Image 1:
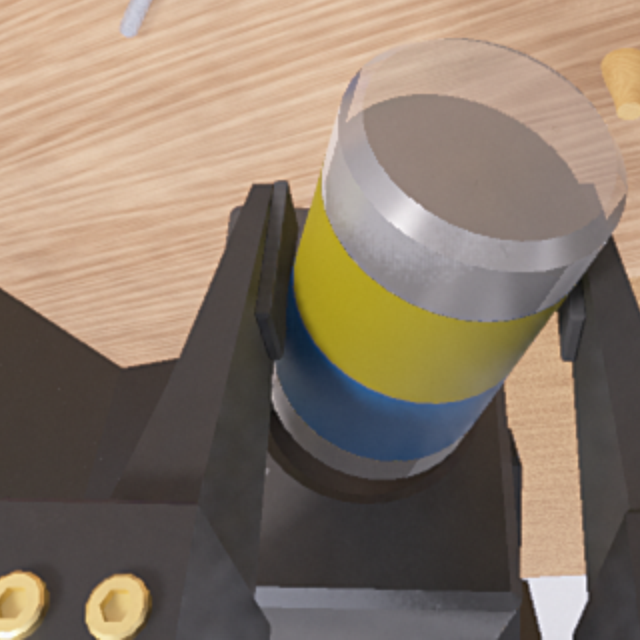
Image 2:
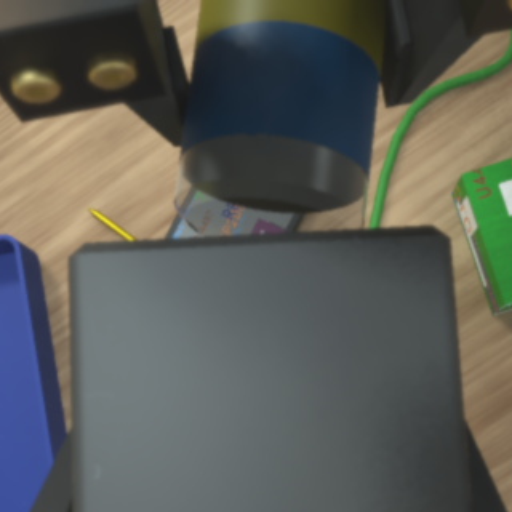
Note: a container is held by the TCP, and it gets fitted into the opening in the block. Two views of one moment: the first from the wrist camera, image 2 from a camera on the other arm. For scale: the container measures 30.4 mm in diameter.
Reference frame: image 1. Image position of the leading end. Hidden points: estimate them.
(371, 380)

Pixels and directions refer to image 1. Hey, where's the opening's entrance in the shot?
(367, 387)

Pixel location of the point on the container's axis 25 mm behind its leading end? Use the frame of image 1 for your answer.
(415, 289)

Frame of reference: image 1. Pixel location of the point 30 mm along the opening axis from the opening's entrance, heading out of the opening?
(379, 282)

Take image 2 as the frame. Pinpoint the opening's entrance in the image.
(269, 289)

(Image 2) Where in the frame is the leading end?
(267, 229)

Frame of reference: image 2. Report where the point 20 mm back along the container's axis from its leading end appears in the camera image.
(281, 109)

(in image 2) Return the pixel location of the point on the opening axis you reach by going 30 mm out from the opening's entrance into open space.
(260, 113)

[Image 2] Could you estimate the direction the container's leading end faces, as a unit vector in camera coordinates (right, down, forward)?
[-0.12, 0.99, -0.10]

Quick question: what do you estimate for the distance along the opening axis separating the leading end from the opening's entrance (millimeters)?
9.0 mm

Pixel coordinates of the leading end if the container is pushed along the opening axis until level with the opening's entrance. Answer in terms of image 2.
(270, 284)

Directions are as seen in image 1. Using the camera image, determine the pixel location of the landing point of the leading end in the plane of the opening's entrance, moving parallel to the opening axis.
(367, 407)

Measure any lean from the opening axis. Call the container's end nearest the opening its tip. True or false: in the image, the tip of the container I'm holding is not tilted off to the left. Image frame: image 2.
False

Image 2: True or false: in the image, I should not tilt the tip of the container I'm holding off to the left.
True

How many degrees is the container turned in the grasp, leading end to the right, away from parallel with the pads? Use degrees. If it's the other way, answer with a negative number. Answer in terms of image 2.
-16

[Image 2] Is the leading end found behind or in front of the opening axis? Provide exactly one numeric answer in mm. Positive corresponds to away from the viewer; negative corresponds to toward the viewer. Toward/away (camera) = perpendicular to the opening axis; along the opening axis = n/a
-3.3

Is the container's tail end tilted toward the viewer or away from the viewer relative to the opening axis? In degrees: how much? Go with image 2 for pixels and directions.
0 degrees

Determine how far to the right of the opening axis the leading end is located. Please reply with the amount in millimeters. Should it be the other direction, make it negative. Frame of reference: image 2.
0.2

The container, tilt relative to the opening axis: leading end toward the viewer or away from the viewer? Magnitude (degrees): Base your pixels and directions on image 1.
Toward, 1 degree
